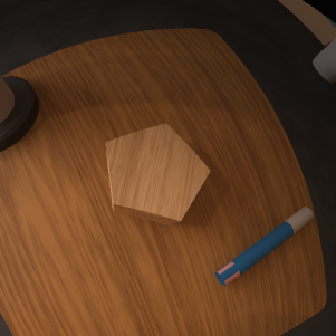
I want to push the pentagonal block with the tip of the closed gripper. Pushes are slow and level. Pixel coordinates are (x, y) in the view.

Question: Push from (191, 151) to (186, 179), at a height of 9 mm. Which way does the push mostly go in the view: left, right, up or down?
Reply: down

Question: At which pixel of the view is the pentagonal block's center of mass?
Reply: (152, 176)

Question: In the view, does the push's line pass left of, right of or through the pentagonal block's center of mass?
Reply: Right of it

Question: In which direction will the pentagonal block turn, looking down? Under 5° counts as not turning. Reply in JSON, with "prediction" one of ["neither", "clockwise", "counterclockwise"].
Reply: {"prediction": "clockwise"}
